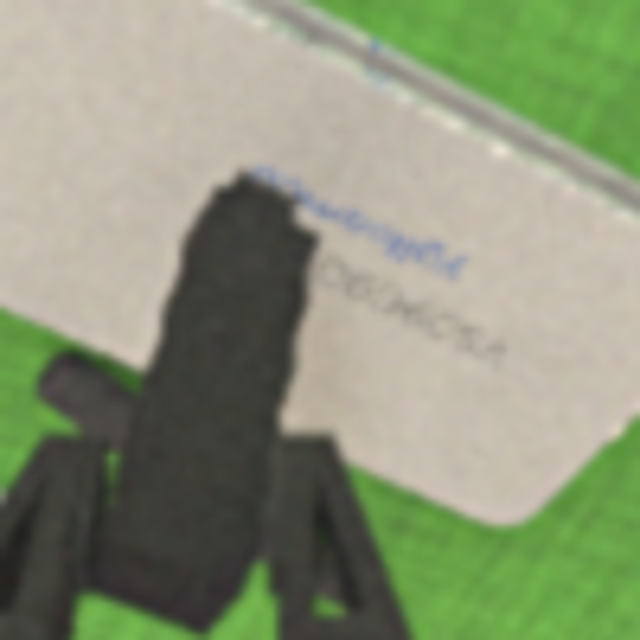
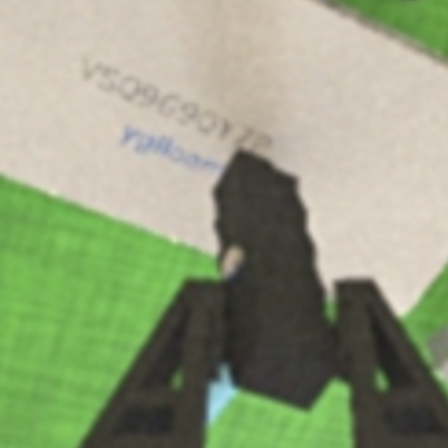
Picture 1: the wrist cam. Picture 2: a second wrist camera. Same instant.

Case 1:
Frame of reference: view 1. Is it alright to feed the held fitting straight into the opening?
Yes. It's lined up and straight, so push it straight in.
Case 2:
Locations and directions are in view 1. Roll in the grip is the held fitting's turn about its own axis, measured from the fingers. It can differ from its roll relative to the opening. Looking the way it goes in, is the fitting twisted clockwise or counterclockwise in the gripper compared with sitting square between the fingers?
It's twisted clockwise in the gripper.
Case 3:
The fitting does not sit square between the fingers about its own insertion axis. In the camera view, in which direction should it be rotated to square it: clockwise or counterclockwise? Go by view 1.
Counterclockwise
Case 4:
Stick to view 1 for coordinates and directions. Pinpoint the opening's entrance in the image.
[261, 201]
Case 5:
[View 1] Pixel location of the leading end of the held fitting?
[259, 207]
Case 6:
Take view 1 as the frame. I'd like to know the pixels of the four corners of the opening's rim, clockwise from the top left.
[240, 169], [303, 200], [281, 232], [220, 202]
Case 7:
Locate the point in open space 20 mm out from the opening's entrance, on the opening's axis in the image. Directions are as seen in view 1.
[231, 322]
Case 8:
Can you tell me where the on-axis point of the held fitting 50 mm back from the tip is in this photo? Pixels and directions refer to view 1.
[172, 558]
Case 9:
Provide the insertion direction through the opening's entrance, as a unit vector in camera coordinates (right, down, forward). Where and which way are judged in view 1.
[0.10, -0.71, 0.70]
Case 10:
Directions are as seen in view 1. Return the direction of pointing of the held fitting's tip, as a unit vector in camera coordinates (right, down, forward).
[0.10, -0.71, 0.70]
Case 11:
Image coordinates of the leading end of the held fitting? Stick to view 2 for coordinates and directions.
[252, 169]
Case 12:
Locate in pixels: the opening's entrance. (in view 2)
[251, 167]
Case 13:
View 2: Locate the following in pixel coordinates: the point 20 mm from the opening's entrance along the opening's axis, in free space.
[262, 229]
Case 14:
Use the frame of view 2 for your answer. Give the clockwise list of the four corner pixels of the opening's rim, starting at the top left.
[239, 147], [277, 163], [263, 186], [226, 170]
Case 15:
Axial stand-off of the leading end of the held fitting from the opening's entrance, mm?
0.9 mm
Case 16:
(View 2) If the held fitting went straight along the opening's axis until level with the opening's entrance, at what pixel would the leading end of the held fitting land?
[252, 166]
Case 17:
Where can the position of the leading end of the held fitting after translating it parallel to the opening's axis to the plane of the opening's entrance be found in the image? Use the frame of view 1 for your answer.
[261, 202]
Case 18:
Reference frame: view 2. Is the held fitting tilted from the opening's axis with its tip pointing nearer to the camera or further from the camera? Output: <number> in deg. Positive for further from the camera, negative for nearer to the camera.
0.0
